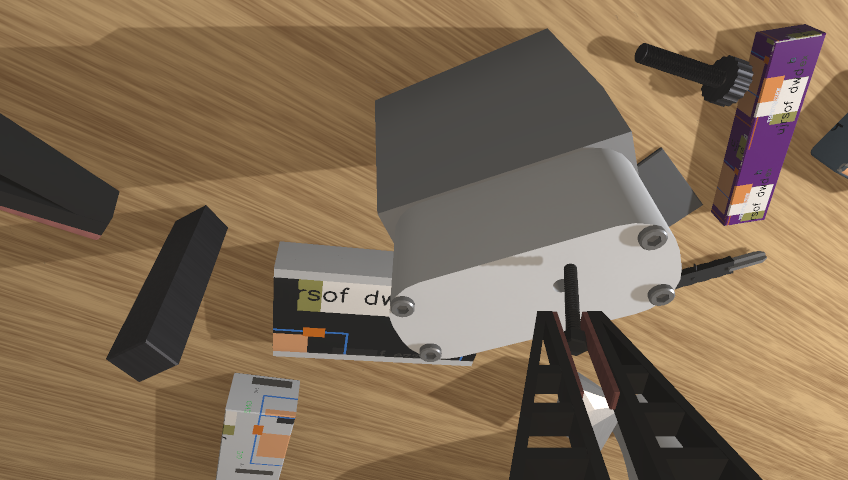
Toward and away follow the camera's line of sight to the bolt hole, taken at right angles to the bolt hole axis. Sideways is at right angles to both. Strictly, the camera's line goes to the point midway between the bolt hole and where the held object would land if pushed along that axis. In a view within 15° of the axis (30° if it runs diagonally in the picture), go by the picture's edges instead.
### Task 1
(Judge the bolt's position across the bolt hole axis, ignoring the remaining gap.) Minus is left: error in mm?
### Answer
2.9 mm
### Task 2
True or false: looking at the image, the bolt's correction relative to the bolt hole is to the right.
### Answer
False
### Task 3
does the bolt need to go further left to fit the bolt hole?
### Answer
yes
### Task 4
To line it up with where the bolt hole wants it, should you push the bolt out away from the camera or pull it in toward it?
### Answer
Push out
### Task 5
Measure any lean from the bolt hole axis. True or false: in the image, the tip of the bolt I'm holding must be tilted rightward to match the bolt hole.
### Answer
False
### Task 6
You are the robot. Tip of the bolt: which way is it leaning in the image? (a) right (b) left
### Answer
a
